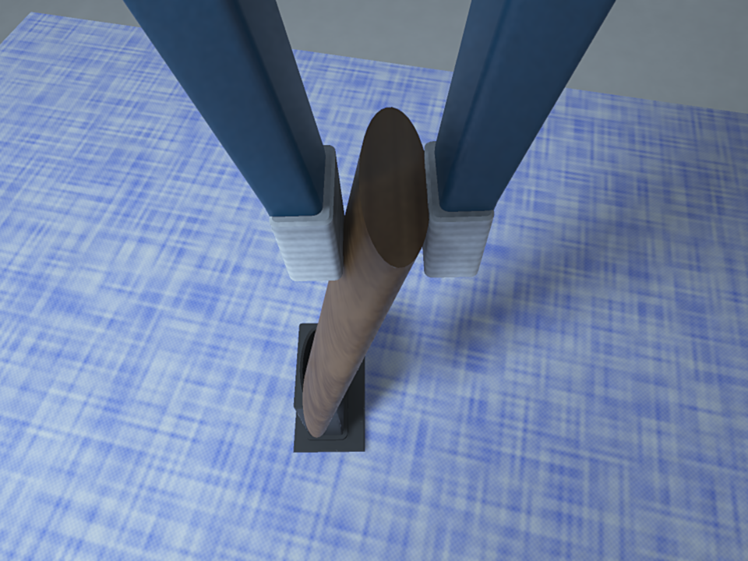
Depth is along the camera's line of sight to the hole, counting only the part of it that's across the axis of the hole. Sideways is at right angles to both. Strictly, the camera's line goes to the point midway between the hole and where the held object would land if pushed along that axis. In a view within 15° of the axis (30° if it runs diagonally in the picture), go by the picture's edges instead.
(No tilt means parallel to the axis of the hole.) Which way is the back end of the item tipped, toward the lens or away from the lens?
Toward the lens

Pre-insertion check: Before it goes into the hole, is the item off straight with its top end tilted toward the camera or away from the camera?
Its top end is tilted 4.7° toward the camera.

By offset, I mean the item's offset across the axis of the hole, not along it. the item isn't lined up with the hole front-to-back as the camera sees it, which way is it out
forward, toward the camera

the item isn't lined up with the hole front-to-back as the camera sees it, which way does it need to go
back, away from the camera

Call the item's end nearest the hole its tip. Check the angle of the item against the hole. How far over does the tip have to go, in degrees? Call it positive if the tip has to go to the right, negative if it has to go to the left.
+11.0°

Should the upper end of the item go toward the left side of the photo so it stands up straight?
Yes
